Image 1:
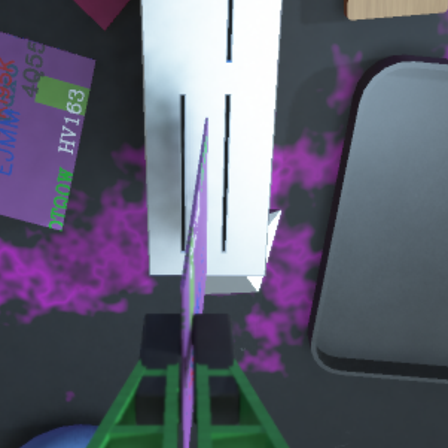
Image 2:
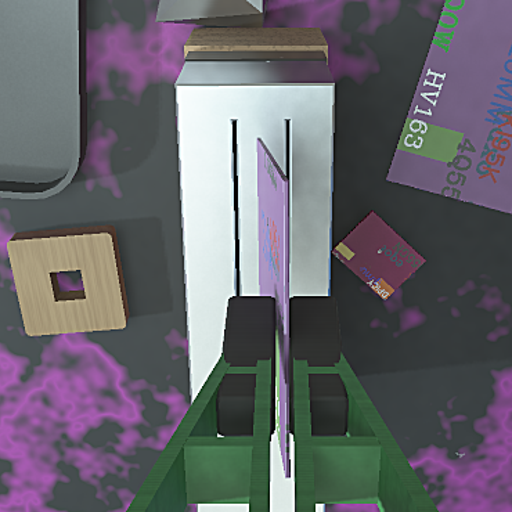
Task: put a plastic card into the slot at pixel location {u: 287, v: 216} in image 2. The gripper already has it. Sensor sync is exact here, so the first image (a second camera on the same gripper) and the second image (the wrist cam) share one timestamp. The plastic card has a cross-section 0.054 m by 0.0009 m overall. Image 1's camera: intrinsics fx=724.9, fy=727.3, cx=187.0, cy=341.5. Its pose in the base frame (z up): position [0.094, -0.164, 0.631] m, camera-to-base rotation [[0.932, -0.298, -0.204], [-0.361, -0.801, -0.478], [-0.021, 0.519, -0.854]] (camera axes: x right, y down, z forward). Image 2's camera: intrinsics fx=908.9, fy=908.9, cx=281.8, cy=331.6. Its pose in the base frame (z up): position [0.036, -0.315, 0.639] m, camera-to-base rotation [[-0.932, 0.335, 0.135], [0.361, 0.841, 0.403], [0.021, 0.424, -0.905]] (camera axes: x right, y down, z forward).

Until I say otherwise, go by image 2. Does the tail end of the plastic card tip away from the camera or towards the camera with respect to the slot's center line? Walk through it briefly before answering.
If it were straight, the plastic card would be seen about 19° from end-on
It's seen about 12° from end-on
Its tail end leans 19 - 12 = 7° towards the camera, so its tip points away from the camera
=> Towards
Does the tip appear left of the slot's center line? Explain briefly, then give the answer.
Tip at (260, 241), slot at (287, 216)
Gap along the axis ≈ 21.2 mm
Pushed straight in, it lands at (260, 216)
Its miss has a component of 27.5 px left
Scale that way ≈ 3.5 px/mm
Offset = 27.5 / 3.5 = 7.9 mm
=> Yes
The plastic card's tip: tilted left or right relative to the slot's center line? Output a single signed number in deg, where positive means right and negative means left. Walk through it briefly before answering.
Tip at (260, 241)
50 mm back along its center line: (272, 287)
If it were straight, that would be at (259, 319)
The difference has a component of 14.6 px right
At about 4.69 px/mm, that's 14.6 / 4.69 = 3.1 mm
Its tail end leans asin(3.1 / 50) = 4° that way, so its tip points left
=> -4
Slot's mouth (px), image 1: (183, 178)
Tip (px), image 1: (206, 200)
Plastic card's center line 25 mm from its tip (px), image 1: (201, 242)
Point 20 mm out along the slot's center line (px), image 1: (181, 198)
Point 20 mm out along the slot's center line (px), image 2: (289, 239)
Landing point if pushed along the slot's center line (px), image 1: (206, 178)
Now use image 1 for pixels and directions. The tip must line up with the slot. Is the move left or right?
Left
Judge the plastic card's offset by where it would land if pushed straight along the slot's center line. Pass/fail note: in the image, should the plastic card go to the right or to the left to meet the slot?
To the left
